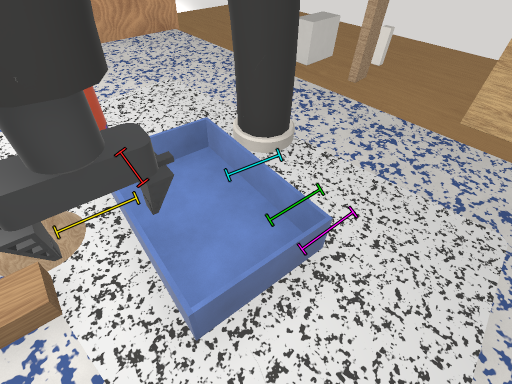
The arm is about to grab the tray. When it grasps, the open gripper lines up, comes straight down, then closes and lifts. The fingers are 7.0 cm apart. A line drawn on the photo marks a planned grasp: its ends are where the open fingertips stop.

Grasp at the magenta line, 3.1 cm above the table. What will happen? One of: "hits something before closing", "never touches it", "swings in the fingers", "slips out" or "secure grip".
hits something before closing
